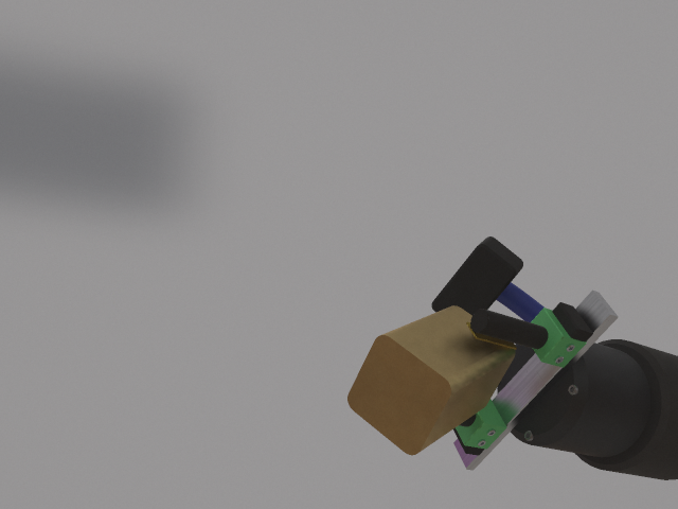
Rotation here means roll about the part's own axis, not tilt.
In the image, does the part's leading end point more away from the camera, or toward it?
Toward

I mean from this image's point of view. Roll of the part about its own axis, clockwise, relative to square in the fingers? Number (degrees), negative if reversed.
-10.2
